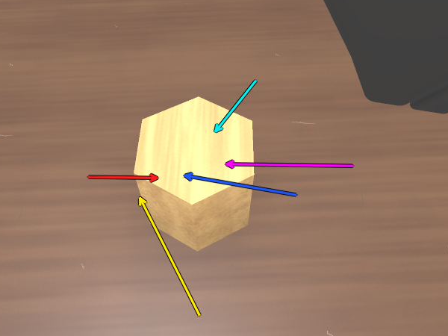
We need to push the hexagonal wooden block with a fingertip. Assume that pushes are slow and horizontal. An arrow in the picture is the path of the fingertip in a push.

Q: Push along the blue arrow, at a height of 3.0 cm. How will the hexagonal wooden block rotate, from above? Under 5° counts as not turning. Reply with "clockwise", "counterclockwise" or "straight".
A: clockwise
